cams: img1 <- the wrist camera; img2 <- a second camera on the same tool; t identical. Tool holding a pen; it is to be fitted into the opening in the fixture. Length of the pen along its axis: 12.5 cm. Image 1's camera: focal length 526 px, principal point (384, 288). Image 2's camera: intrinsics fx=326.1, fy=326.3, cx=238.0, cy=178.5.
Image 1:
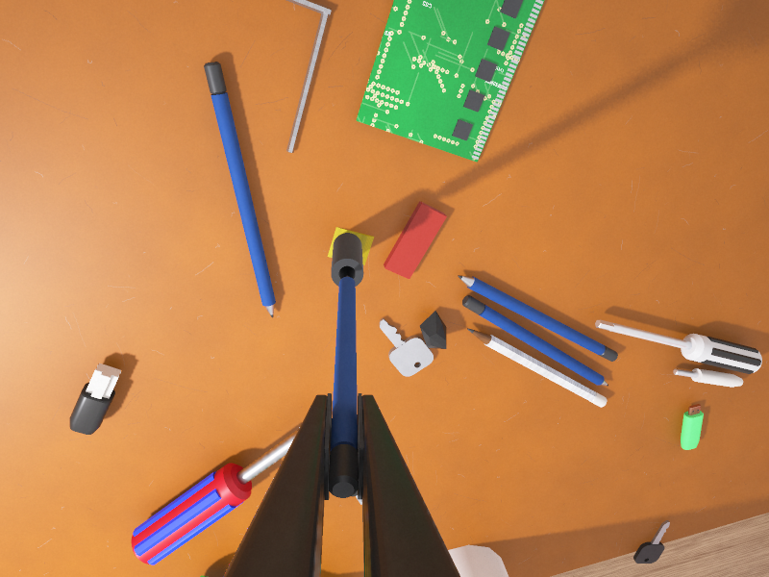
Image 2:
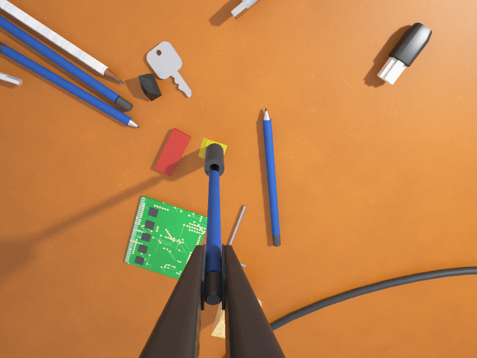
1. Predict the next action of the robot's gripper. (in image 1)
It's lined up and straight, so push it straight in.
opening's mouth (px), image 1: (347, 273)
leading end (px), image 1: (347, 276)
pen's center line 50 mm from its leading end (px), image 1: (346, 330)
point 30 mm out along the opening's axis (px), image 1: (347, 302)
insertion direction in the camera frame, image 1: [-0.06, -0.41, 0.91]
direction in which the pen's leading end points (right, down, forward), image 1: [-0.06, -0.42, 0.91]
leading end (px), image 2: (214, 170)
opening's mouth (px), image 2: (214, 168)
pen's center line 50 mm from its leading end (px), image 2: (213, 203)
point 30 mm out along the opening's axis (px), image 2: (214, 186)
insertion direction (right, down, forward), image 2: [-0.06, -0.41, 0.91]
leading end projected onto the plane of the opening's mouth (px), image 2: (214, 168)
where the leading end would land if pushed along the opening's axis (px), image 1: (347, 273)

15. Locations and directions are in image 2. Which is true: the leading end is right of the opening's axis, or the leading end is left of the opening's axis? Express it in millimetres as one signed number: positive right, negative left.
0.0
